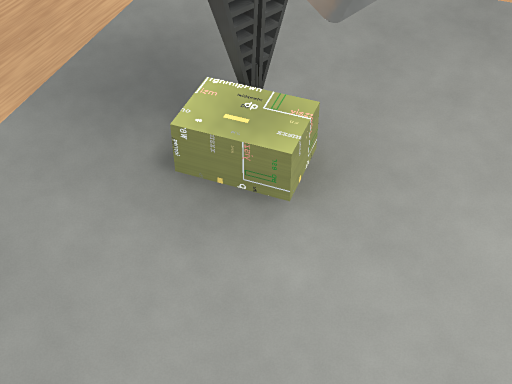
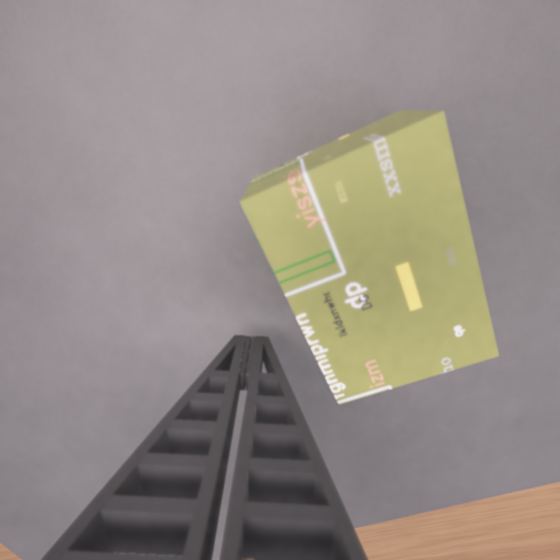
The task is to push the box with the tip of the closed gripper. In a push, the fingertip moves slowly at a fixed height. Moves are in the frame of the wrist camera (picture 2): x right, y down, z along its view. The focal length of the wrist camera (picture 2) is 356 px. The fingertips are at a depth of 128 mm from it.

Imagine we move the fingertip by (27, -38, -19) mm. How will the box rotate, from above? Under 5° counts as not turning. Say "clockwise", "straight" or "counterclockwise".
clockwise

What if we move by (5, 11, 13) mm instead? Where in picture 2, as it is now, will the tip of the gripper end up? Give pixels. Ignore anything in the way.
(266, 366)
